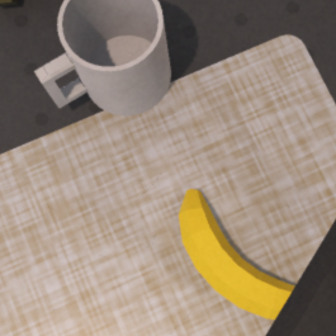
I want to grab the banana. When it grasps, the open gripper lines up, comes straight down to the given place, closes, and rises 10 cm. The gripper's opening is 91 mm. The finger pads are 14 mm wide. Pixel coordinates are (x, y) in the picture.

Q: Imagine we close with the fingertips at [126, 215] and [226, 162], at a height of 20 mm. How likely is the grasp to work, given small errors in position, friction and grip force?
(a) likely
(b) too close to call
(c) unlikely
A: c
